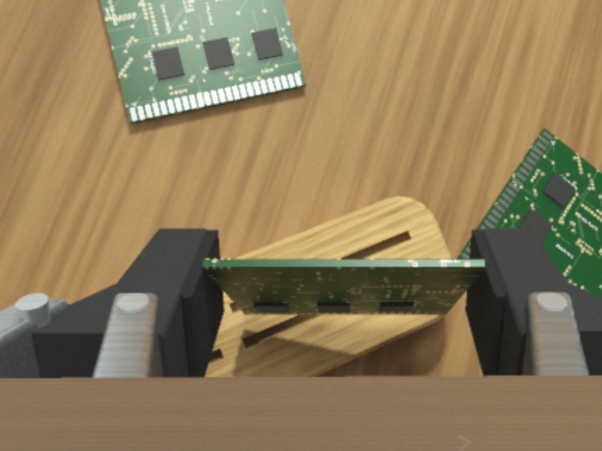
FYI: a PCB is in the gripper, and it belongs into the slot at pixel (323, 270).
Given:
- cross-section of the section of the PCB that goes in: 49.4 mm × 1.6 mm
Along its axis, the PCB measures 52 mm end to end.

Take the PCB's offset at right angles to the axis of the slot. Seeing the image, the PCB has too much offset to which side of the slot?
The right

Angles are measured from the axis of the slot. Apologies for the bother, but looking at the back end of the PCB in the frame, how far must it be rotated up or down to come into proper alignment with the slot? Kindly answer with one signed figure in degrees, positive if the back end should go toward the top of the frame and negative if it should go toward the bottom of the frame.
-12°

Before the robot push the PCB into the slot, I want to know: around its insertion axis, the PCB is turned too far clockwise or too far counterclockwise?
Too far clockwise

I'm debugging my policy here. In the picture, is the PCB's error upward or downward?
Downward

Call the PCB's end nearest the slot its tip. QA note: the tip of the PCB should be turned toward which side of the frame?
Left

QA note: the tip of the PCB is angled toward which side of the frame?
Right

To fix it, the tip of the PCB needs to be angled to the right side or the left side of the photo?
It needs to be angled to the left side.
